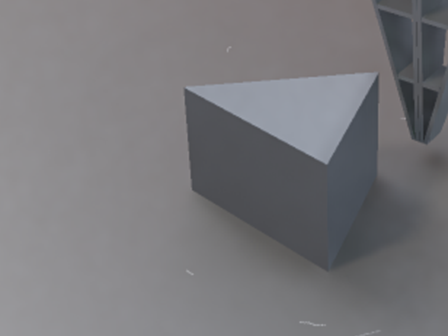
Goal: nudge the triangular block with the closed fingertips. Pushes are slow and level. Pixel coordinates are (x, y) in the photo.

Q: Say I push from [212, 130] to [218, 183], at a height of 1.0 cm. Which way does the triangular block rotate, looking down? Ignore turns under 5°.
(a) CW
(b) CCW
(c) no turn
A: b
